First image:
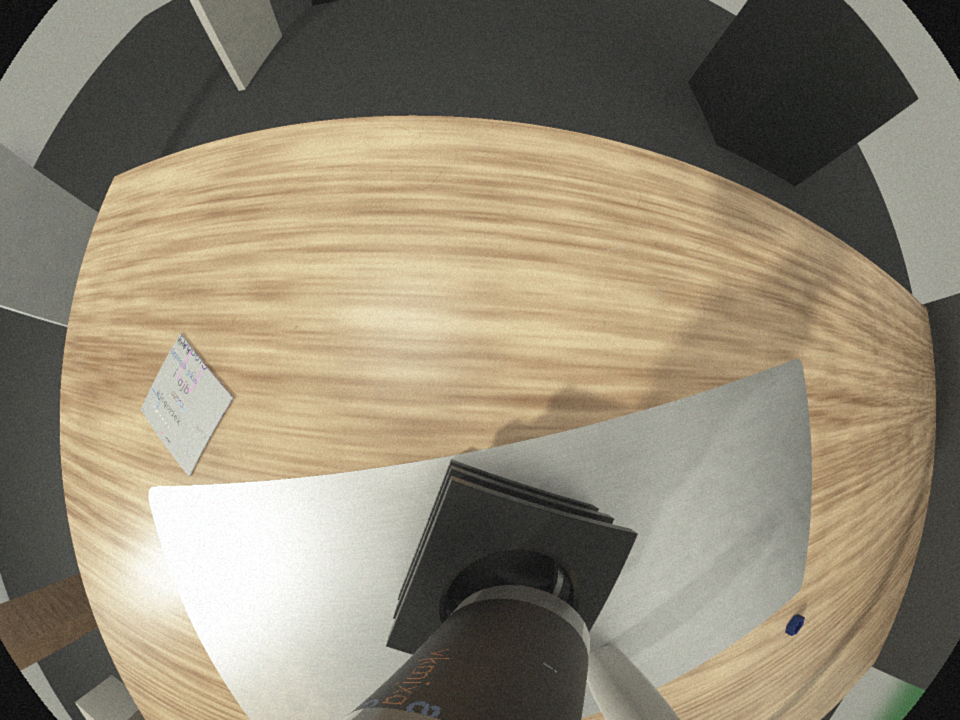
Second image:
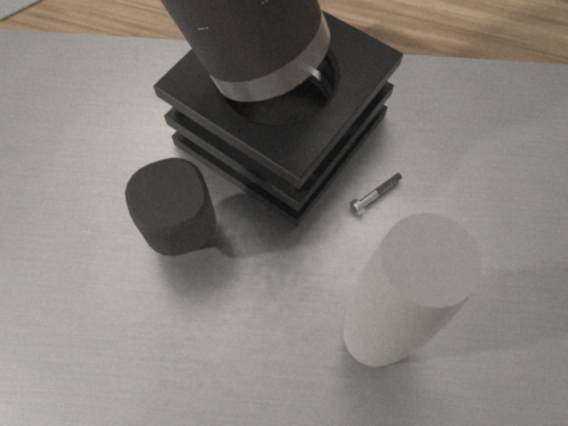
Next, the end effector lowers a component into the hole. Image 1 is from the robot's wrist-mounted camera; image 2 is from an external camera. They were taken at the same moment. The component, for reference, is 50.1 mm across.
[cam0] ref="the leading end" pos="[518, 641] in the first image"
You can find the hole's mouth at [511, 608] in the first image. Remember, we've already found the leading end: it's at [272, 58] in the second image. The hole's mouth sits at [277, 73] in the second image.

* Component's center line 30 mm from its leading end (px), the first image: [493, 693]
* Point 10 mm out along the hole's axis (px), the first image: [516, 622]
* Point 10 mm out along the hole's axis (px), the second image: [276, 57]
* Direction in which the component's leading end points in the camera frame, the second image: [0.37, 0.53, 0.76]
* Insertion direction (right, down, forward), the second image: [0.00, 0.42, 0.91]
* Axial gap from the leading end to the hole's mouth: 15.2 mm
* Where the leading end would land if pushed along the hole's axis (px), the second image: [273, 82]
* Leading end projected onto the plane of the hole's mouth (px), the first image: [511, 618]
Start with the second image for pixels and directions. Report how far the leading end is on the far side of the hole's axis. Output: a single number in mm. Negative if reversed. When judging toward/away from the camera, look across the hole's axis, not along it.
-5.0
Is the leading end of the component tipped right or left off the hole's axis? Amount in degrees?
Right, 21°
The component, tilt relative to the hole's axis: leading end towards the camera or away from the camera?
Towards
